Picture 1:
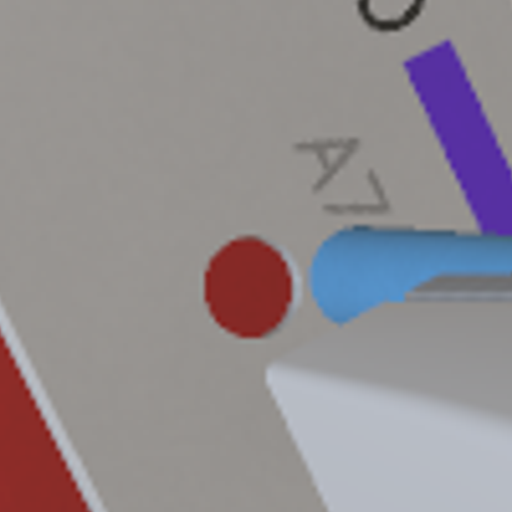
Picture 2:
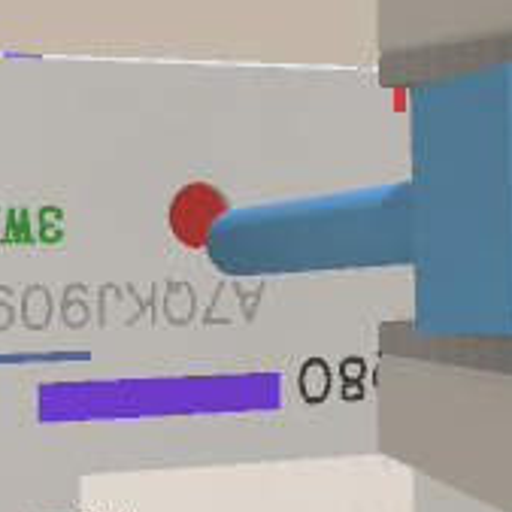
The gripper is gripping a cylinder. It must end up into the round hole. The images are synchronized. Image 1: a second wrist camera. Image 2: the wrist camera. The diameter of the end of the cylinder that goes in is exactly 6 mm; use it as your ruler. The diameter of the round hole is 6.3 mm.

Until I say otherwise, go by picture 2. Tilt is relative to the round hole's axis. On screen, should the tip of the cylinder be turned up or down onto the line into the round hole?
up
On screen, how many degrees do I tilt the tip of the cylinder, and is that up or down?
3.2°, up
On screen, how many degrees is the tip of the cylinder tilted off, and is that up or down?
3.2°, down
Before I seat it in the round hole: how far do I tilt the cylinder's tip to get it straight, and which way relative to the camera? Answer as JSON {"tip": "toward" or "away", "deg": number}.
{"tip": "toward", "deg": 2.7}
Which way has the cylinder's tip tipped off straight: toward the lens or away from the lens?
Away from the lens, by 2.7°.
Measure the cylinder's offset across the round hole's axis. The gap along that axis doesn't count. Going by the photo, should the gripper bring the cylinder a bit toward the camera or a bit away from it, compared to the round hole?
A bit away from the camera, 0.8 mm.
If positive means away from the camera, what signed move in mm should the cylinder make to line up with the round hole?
+0.8 mm
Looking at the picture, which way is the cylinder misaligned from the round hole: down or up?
Down
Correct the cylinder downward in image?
No
